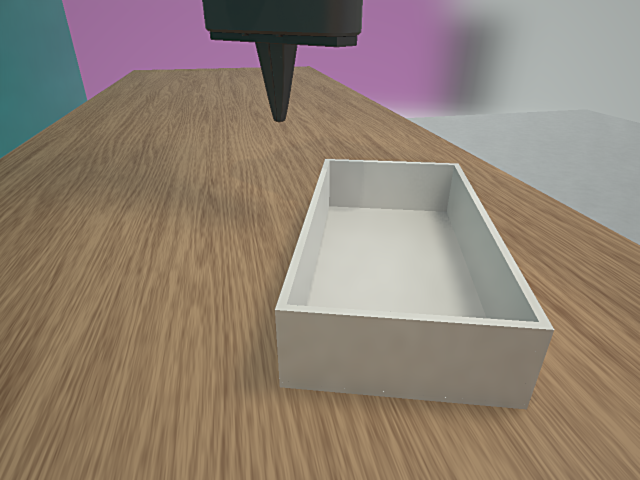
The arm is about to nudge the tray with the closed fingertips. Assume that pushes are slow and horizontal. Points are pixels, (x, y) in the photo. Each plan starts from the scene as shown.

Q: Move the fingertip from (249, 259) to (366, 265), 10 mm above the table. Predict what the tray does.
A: It slides, and turns counterclockwise by about 10° (seen from above).

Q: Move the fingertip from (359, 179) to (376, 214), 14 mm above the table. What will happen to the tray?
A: It slides along with almost no turn.

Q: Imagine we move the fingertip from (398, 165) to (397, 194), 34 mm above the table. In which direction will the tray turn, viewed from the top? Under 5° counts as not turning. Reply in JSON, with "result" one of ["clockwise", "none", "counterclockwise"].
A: {"result": "none"}

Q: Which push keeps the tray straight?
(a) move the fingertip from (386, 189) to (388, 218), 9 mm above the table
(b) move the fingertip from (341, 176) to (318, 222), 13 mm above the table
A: (a)

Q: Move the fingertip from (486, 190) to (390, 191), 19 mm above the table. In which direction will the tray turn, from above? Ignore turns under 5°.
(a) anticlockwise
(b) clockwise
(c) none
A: a

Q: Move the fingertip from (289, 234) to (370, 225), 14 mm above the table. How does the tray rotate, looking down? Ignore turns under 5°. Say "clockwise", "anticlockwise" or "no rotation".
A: clockwise

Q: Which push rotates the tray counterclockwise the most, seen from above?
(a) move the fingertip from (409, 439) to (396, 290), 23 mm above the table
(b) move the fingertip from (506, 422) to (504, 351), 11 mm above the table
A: (b)

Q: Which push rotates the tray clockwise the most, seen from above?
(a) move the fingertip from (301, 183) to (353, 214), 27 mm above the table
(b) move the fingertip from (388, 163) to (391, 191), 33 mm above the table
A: (a)

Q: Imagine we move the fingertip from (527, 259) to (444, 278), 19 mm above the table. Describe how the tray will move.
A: It slides, and turns clockwise by about 20° (seen from above).

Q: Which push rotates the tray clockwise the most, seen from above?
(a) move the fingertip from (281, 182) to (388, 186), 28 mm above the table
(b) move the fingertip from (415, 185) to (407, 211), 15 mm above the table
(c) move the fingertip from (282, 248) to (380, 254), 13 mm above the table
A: (a)
